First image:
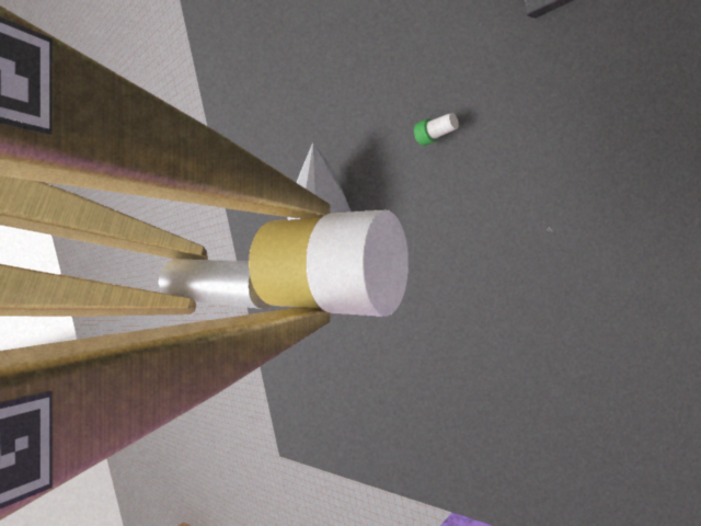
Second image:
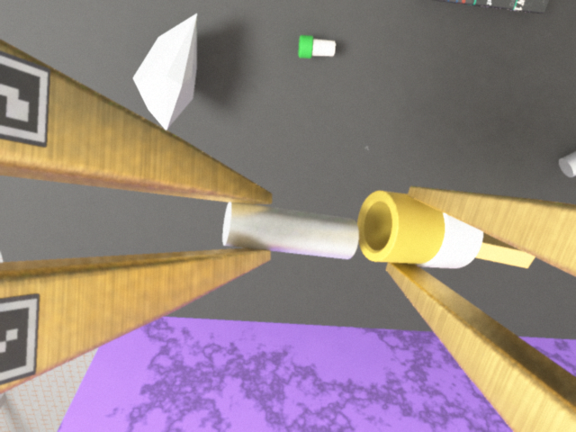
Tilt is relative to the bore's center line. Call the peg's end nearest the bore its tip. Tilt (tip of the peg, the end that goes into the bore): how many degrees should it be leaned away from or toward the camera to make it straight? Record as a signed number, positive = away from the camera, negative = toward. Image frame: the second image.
4.2°
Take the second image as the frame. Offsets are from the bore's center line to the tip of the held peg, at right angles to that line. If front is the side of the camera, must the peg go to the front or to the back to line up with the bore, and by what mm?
To the front, 7.4 mm.
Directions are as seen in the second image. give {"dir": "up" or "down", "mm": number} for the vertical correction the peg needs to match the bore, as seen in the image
{"dir": "up", "mm": 7.5}
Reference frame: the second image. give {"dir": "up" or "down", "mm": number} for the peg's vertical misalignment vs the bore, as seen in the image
{"dir": "down", "mm": 7.5}
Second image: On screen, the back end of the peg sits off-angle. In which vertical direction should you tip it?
Down
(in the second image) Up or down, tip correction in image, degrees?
Up 2.8°
